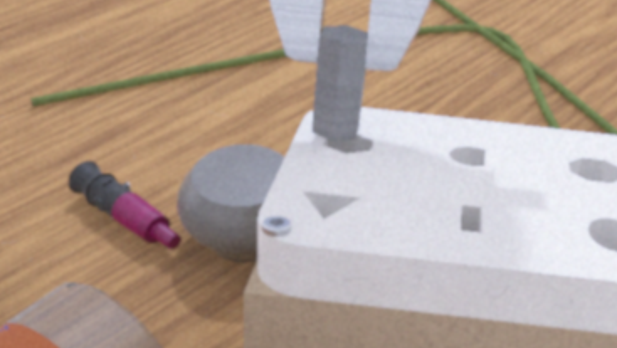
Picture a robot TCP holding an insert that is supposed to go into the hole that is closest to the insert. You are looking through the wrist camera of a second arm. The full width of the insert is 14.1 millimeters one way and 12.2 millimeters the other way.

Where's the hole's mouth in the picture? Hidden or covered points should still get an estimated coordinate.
[349, 142]
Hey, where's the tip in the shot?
[335, 131]
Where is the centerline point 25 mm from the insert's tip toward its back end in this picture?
[344, 44]
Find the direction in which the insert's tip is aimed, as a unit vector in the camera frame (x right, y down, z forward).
[-0.13, 0.86, 0.50]
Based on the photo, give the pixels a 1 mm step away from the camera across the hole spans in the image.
1.5
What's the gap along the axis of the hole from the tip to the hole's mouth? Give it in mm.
2.3 mm
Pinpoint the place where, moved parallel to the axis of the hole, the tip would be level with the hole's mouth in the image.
[335, 139]
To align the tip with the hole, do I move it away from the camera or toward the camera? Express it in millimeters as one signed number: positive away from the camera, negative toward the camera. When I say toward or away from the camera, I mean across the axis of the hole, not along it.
-1.6
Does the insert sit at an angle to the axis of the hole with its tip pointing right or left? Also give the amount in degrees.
Left, 2°
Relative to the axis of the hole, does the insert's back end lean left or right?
Right
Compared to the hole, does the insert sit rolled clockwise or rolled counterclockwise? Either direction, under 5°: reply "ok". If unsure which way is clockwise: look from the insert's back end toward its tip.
ok
